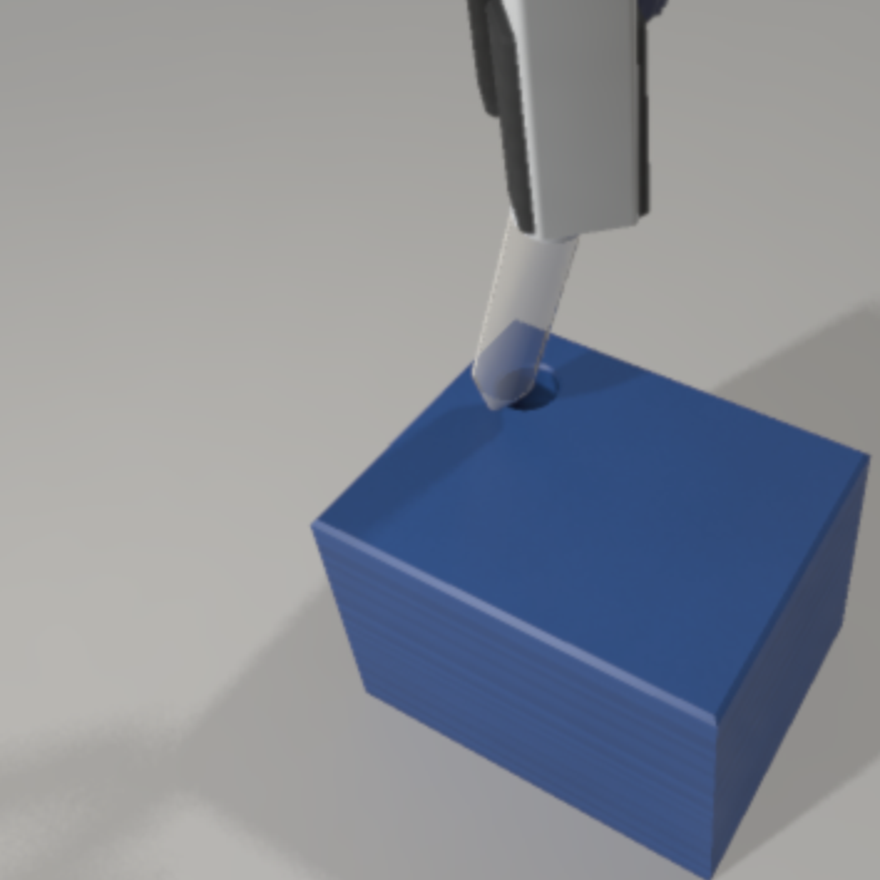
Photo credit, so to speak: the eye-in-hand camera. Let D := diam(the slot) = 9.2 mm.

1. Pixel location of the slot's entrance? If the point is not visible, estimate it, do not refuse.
[527, 386]

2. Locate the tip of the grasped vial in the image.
[495, 404]

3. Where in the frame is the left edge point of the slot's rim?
[496, 390]

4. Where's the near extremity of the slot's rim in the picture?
[531, 407]

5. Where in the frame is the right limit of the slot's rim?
[558, 381]

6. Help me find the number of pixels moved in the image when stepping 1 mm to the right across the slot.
6.8

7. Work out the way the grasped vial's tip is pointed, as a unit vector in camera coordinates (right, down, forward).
[-0.27, 0.58, 0.77]

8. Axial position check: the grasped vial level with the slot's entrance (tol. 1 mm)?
yes

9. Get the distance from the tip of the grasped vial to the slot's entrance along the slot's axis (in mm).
0.5 mm

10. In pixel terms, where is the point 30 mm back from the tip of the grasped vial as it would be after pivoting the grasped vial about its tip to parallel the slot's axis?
[470, 238]

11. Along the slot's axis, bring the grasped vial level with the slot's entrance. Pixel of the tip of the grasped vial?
[495, 406]

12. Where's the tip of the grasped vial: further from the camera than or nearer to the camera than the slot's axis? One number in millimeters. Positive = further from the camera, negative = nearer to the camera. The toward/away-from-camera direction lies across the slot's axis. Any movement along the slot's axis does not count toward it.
-3.3

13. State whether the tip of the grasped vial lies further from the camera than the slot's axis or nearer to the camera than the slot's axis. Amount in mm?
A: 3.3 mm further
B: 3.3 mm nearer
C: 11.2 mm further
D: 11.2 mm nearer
B

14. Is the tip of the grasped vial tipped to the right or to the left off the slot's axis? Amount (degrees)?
left, 13°

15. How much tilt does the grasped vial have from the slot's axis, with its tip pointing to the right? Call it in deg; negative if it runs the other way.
-13

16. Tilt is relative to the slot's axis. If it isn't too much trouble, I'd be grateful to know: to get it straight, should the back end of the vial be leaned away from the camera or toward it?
Away

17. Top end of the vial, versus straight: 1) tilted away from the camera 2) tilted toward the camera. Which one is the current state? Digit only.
2

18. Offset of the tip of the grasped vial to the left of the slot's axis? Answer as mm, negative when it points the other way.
5.0

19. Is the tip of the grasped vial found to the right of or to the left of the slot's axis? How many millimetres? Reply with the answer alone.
left, 5.0 mm
